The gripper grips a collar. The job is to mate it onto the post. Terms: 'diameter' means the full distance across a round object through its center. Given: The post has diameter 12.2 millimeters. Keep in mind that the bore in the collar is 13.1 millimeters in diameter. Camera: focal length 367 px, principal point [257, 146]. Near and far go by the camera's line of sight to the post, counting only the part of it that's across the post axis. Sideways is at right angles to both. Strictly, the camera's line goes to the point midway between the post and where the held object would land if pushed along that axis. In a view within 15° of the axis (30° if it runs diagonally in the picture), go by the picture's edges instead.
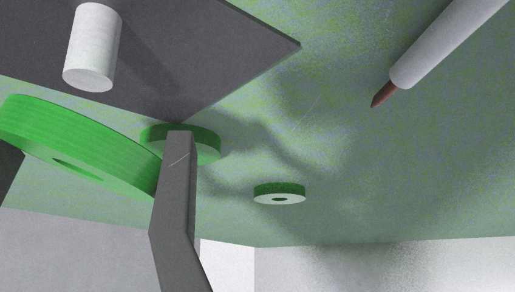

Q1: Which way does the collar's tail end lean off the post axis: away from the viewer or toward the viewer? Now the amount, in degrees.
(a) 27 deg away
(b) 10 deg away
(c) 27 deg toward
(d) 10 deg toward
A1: b
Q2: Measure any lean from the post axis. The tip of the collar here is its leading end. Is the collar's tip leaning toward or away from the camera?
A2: It's leaning toward the camera.
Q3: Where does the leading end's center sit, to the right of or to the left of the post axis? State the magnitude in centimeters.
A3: right, 0.4 cm
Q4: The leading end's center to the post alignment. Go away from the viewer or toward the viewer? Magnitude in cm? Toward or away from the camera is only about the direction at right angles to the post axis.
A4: toward, 0.3 cm
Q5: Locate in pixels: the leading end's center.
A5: [95, 139]
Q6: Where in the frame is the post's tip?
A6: [88, 81]
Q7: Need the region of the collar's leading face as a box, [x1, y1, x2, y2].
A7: [8, 93, 171, 174]
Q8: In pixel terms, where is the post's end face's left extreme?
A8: [62, 75]
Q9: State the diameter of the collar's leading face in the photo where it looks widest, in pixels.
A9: 180 px
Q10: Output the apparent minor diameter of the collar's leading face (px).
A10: 29 px
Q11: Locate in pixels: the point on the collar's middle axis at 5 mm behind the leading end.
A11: [85, 156]
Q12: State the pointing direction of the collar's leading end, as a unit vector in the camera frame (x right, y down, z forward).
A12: [0.35, -0.88, 0.32]
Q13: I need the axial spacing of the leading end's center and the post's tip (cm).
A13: 1.5 cm
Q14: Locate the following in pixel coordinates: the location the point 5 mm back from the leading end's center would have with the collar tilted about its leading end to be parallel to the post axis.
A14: [92, 157]
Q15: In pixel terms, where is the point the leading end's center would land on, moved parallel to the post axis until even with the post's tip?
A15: [103, 89]
